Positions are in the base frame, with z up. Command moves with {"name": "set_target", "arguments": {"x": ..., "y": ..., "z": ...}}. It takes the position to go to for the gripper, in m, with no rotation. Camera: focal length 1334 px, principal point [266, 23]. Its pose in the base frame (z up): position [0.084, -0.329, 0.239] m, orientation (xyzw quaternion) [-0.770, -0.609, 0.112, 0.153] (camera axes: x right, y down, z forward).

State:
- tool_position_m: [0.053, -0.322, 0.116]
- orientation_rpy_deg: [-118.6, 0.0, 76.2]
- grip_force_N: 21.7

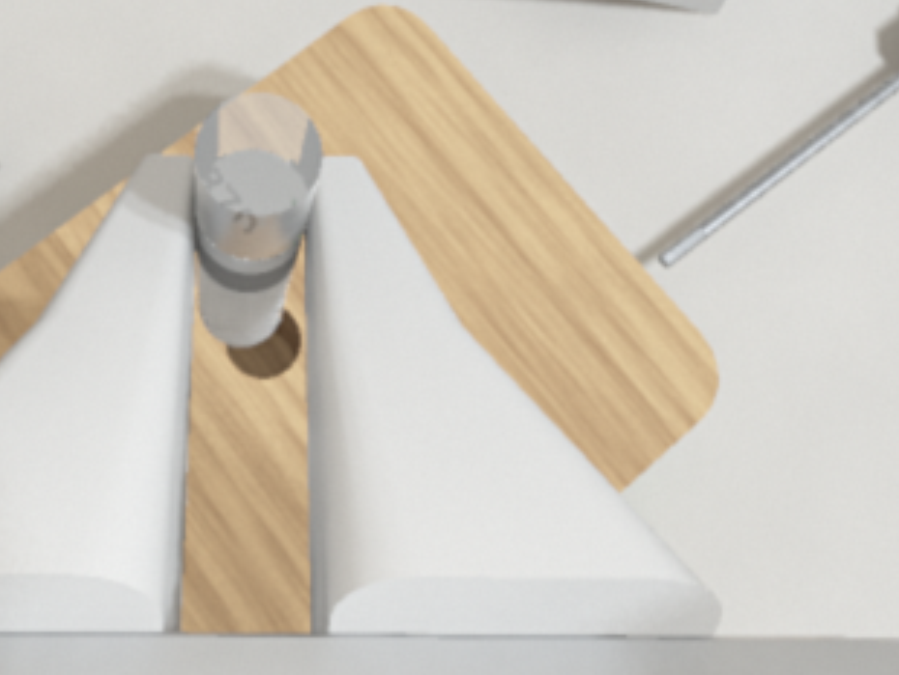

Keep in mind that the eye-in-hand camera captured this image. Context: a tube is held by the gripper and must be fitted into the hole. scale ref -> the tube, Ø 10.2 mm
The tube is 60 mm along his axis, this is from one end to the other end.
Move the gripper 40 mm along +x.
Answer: {"name": "set_target", "arguments": {"x": 0.093, "y": -0.322, "z": 0.116}}
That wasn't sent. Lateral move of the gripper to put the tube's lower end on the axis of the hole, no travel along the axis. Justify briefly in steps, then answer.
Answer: Now at [0.053, -0.322, 0.116]
Move by [-0.001, 0.003, 0.000]
x: 0.053 - 0.001 = 0.052
y: -0.322 + 0.003 = -0.319
z: 0.116 + 0.000 = 0.116
So: {"name": "set_target", "arguments": {"x": 0.052, "y": -0.319, "z": 0.116}}
